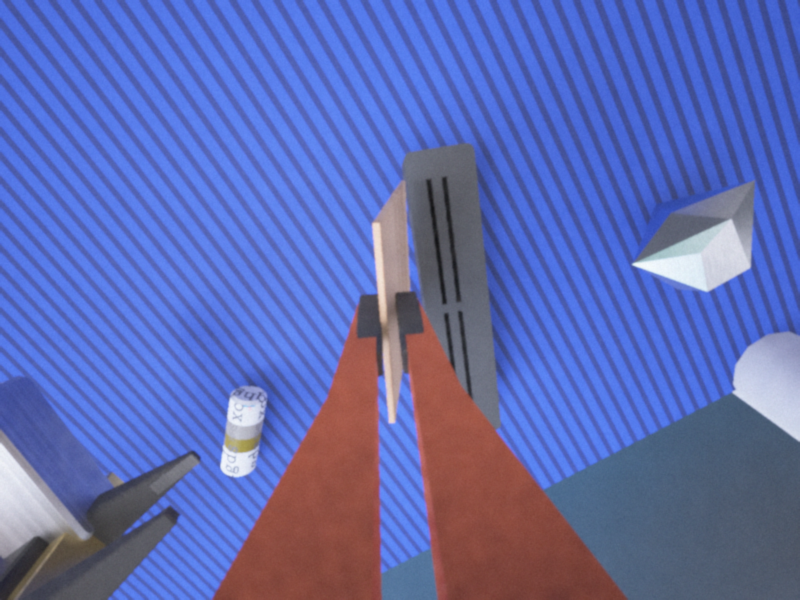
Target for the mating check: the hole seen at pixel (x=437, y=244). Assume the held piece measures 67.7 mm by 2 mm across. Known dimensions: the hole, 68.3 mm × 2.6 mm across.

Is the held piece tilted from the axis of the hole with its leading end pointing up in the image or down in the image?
up
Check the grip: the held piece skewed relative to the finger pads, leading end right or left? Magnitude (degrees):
right, 9 degrees
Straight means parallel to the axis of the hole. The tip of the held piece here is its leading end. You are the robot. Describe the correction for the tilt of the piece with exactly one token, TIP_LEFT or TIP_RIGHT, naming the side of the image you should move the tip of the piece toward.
TIP_LEFT
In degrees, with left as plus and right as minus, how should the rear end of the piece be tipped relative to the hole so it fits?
-7°
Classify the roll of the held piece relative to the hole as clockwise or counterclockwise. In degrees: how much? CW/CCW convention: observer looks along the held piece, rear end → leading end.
clockwise, 6 degrees
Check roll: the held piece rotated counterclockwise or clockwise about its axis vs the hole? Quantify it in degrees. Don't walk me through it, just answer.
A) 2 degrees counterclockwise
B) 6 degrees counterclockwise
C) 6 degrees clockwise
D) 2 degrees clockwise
C
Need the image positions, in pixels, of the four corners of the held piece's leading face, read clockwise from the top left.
[401, 182], [405, 182], [411, 307], [407, 307]
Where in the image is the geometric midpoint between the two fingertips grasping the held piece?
[388, 302]
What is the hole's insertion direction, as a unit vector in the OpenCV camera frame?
[-0.04, -0.26, 0.96]
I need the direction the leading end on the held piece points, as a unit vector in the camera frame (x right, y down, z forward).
[0.08, -0.41, 0.91]
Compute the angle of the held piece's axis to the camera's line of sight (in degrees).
18 degrees
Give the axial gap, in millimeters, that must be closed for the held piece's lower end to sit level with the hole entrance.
Can't tell exactly when looking along the axis: roughly 1 to 23 mm. A look from the side would settle it.
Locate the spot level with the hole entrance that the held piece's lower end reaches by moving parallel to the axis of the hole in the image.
[405, 246]
